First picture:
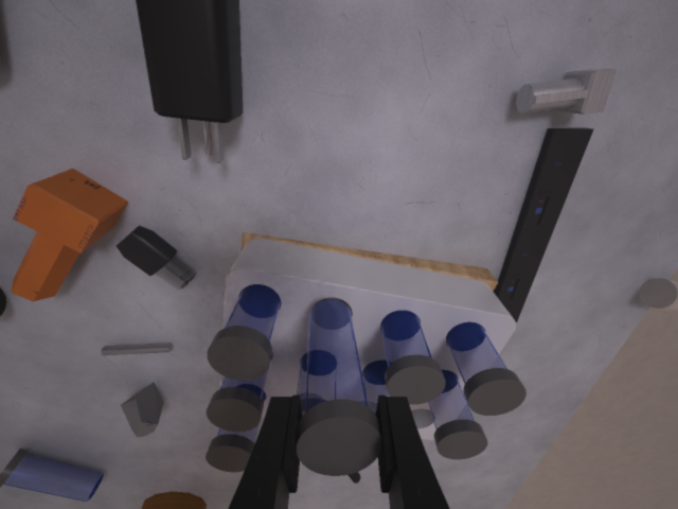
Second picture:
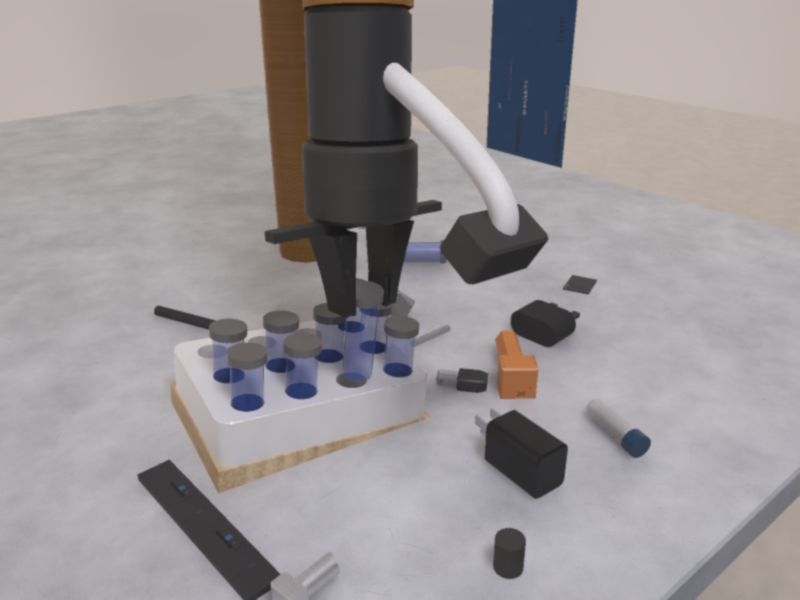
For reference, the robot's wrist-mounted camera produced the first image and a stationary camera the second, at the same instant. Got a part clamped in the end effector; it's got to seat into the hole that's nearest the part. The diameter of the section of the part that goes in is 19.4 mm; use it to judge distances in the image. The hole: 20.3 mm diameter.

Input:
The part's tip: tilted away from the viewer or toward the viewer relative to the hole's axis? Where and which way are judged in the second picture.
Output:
away
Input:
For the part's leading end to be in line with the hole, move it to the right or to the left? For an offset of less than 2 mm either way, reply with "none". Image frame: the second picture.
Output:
left
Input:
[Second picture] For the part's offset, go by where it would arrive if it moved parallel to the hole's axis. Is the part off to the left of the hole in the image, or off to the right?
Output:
It's off to the right.
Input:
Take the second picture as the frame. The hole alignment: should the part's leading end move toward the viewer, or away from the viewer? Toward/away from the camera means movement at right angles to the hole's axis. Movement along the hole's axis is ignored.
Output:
away
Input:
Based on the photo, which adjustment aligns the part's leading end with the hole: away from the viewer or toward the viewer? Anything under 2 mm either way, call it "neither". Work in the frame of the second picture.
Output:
away
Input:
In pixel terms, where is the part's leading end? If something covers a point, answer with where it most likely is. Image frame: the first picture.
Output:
[330, 316]
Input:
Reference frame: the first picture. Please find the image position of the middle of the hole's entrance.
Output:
[331, 314]
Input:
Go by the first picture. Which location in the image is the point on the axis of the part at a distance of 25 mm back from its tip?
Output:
[332, 353]
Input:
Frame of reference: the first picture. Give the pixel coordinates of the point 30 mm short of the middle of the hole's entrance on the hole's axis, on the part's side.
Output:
[330, 363]
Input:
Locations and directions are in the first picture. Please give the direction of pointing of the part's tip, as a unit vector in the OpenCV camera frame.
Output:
[-0.07, -0.38, 0.92]
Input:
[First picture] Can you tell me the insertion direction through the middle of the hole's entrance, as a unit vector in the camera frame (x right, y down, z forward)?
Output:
[0.00, -0.48, 0.88]
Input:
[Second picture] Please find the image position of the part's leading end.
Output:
[356, 373]
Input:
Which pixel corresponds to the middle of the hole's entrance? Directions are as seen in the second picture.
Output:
[351, 380]
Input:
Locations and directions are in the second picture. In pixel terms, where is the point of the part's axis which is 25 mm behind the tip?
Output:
[359, 341]
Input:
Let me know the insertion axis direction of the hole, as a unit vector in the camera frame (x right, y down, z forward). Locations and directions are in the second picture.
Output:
[-0.08, 0.91, 0.40]
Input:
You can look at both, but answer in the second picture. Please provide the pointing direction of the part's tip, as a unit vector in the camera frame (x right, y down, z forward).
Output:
[-0.11, 0.85, 0.52]
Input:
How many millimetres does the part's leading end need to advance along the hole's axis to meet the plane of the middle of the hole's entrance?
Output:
6.8 mm
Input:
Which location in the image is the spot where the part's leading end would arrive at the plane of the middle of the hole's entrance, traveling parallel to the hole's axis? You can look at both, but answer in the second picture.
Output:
[356, 382]
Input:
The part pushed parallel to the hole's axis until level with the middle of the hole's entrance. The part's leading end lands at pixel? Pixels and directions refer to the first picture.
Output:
[330, 307]
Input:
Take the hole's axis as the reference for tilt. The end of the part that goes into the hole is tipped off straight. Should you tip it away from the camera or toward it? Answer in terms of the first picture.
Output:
toward
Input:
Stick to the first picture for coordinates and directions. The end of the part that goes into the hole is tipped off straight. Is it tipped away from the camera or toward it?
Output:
away
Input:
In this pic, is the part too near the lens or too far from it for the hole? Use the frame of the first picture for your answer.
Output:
Too near
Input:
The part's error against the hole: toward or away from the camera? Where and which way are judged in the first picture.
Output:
Toward
